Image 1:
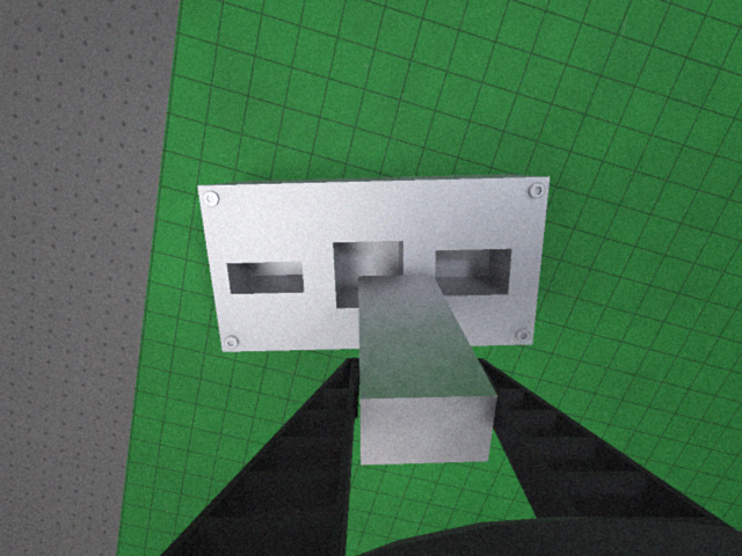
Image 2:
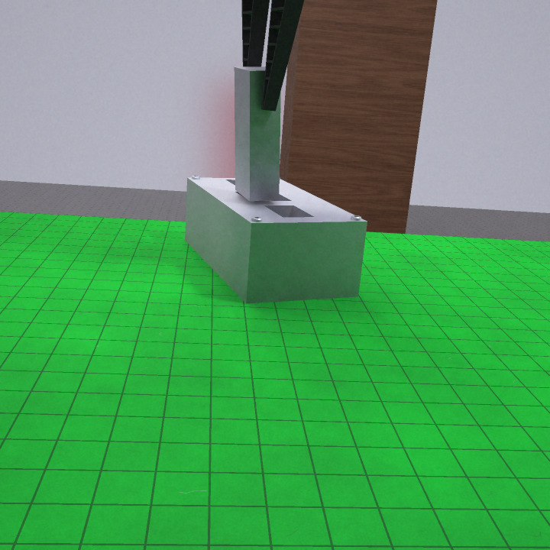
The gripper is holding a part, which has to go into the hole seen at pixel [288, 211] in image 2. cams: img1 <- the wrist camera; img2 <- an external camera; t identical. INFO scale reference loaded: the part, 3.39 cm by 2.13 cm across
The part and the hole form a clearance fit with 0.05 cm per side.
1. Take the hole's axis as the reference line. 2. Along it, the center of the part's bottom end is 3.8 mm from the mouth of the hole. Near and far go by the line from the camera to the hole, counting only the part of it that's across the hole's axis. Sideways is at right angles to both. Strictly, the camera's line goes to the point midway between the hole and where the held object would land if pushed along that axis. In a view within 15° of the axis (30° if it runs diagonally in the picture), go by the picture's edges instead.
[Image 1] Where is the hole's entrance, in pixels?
(472, 272)
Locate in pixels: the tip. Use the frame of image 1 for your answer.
(395, 297)
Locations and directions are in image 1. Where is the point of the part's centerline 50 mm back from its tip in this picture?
(409, 356)
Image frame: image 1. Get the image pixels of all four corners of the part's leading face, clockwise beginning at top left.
(358, 276), (432, 275), (430, 317), (358, 318)
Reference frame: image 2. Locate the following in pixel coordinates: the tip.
(256, 194)
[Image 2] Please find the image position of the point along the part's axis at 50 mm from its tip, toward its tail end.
(256, 122)
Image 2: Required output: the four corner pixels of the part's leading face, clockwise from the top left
(235, 189), (263, 187), (279, 199), (249, 201)
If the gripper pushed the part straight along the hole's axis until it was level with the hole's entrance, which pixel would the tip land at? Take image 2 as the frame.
(256, 199)
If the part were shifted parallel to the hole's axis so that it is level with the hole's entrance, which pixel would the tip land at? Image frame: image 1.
(394, 294)
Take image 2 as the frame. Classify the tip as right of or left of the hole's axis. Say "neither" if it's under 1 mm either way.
left
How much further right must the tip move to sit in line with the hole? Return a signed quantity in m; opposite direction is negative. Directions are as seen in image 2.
0.023
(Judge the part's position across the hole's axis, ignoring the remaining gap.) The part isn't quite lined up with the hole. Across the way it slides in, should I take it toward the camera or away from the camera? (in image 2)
toward
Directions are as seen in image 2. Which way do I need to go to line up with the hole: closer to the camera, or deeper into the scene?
Closer to the camera.
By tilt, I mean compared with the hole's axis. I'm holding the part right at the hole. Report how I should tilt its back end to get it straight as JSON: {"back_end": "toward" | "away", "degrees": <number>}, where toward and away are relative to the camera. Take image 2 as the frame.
{"back_end": "away", "degrees": 4}
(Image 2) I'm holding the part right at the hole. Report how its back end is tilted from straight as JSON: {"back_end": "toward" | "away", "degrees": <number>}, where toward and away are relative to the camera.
{"back_end": "toward", "degrees": 4}
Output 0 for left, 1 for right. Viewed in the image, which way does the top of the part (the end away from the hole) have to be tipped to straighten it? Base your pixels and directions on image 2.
1
